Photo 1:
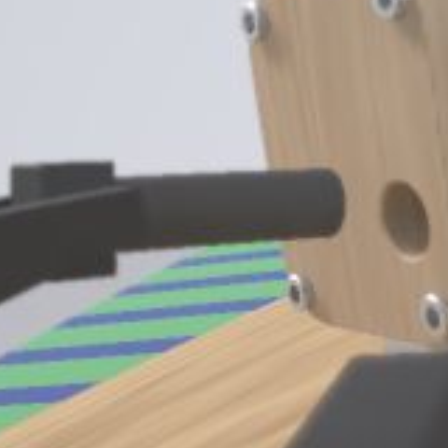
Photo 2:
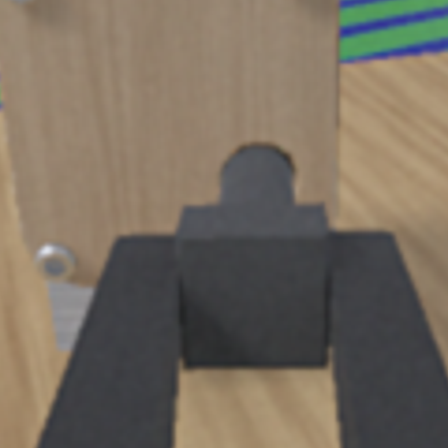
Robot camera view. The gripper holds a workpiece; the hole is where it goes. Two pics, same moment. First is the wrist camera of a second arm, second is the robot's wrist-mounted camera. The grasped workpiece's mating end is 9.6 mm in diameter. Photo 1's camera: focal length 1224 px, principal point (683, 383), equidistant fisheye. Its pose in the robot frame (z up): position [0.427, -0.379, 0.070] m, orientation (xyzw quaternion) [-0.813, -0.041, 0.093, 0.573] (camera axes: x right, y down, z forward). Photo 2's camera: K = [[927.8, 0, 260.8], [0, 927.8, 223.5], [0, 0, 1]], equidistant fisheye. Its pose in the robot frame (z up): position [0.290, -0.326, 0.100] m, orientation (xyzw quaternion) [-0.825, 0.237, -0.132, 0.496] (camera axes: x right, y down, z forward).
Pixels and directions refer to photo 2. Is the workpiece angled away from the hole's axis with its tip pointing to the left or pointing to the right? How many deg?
1 degree right

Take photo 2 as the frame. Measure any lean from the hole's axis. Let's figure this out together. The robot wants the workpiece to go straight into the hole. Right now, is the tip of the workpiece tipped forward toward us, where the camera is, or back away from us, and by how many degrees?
Back away from us, 11 degrees.

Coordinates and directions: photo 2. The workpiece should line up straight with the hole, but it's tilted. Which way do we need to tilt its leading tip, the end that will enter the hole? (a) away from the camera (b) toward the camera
b

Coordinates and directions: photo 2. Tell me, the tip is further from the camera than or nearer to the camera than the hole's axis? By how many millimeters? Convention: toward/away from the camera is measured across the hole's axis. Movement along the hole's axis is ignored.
5 mm nearer

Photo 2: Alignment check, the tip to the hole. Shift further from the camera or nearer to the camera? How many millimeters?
5 mm further

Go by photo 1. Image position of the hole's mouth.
(403, 221)

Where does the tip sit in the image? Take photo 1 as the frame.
(327, 202)

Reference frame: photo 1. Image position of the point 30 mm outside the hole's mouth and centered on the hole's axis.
(223, 275)

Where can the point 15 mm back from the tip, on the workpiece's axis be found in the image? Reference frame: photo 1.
(231, 208)

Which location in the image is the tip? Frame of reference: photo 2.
(257, 181)

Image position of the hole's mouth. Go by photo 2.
(259, 179)

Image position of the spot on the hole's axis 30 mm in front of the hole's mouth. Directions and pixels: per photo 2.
(261, 286)

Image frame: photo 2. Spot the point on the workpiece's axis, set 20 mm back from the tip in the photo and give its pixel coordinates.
(256, 225)

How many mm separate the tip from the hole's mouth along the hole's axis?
12 mm

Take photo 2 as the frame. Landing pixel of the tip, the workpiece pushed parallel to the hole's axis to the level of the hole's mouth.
(257, 145)

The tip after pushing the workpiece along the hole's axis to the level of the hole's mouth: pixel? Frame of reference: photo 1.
(396, 183)
